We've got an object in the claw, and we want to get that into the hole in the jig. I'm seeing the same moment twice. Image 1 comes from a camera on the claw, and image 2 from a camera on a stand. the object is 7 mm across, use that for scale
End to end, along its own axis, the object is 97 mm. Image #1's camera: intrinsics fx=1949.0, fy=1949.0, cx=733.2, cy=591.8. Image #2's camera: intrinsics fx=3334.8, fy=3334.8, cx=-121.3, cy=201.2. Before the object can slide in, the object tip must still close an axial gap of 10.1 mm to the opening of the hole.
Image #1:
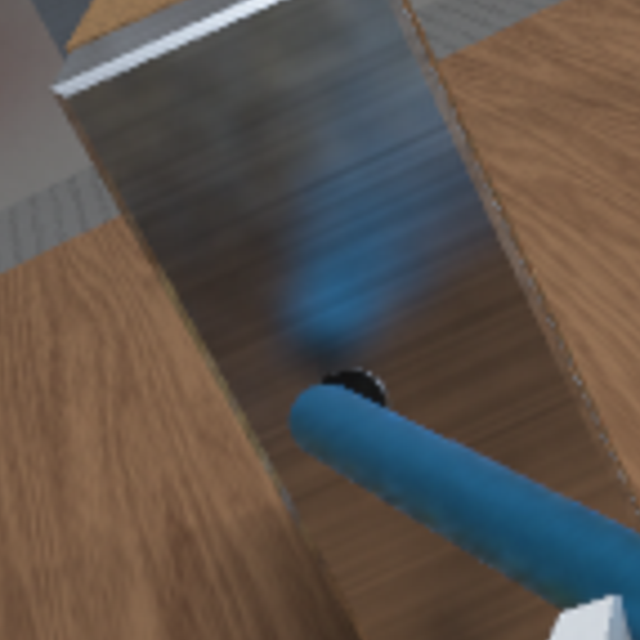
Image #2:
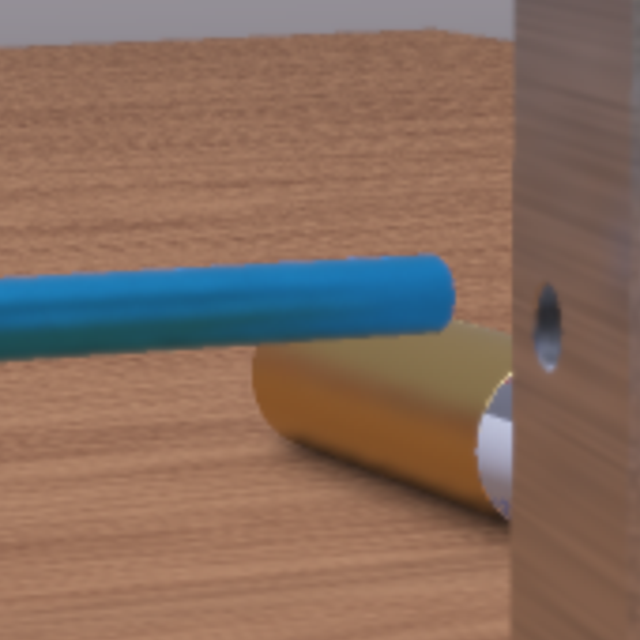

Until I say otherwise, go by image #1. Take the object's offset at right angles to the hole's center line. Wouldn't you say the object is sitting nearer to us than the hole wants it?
Yes
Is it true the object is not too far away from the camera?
Yes
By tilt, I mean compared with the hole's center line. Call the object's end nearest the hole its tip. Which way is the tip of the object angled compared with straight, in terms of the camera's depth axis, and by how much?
Away from the camera, 9°
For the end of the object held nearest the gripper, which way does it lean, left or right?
right
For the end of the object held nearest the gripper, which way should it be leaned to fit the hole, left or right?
left
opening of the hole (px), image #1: (350, 407)
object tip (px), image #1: (326, 421)
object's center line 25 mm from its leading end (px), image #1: (414, 469)
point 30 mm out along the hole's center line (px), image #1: (362, 523)
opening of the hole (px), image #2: (546, 325)
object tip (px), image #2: (431, 294)
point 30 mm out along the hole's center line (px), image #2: (214, 339)
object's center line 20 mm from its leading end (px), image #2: (237, 305)
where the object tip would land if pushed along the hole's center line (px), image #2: (541, 289)
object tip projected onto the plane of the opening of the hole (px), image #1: (323, 386)
